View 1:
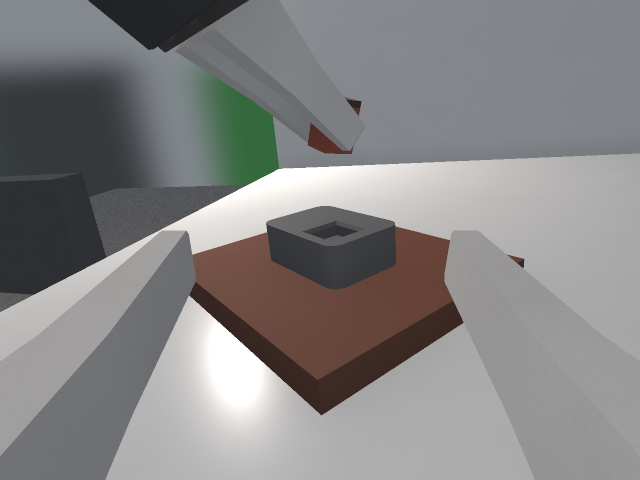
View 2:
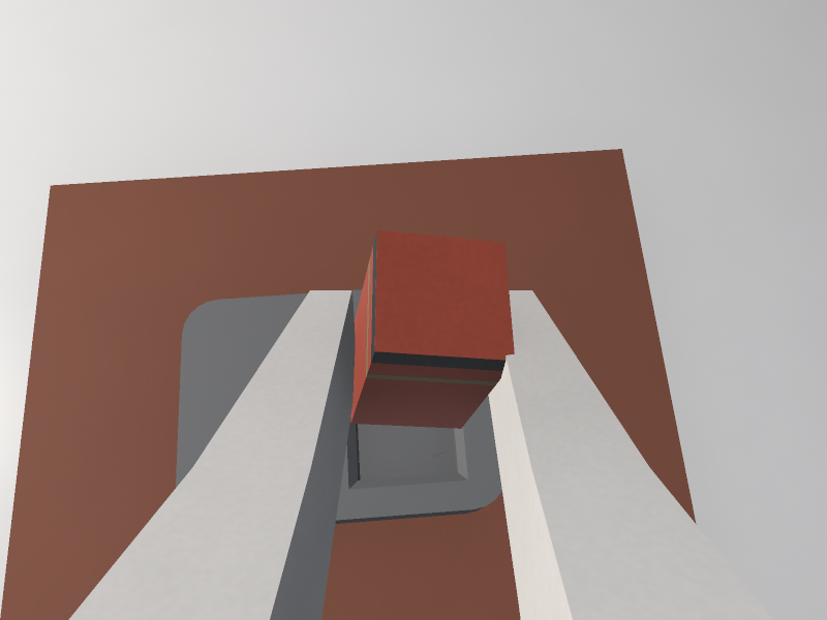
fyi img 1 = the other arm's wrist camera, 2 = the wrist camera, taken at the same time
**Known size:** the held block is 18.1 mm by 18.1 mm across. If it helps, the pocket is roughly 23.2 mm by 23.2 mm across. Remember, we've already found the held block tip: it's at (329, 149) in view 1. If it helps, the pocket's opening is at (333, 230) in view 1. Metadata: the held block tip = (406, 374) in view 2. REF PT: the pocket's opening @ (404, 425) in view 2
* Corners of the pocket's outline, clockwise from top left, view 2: (352, 380), (449, 373), (458, 471), (357, 479)
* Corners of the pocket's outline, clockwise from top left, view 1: (306, 231), (336, 221), (360, 229), (330, 239)
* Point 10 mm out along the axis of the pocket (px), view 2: (403, 417)

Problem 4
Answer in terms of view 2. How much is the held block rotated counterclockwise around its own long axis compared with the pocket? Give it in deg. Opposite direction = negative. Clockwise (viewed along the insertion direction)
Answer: -4

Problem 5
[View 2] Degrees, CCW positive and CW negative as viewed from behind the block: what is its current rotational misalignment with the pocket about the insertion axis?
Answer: -4°
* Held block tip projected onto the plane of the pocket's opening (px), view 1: (335, 230)

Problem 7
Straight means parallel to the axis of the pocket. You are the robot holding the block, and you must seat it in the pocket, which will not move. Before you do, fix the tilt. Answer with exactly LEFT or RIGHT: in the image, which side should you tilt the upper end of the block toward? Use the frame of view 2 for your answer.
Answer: LEFT
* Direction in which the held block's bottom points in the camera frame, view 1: [-0.15, 0.90, 0.40]

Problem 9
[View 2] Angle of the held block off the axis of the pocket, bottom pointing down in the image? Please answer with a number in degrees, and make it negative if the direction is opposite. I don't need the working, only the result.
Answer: 9

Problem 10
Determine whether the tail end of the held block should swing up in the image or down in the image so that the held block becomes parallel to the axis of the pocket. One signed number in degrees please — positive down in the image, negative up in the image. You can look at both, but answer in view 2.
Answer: 9

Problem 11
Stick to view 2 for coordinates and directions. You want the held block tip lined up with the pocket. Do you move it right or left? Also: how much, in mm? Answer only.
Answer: 1 mm left
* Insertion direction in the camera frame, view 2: [0.00, 0.33, 0.95]
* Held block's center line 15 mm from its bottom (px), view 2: (424, 335)
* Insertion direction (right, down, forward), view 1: [0.09, 0.94, 0.33]
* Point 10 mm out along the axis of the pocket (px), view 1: (332, 214)

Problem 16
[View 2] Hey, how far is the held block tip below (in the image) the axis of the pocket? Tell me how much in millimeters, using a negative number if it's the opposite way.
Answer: -1
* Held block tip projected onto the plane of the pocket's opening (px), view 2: (410, 421)

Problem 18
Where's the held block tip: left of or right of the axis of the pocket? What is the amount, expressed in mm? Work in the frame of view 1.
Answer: 1 mm right

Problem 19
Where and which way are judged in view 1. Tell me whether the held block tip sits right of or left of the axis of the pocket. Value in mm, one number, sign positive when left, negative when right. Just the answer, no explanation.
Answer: -1
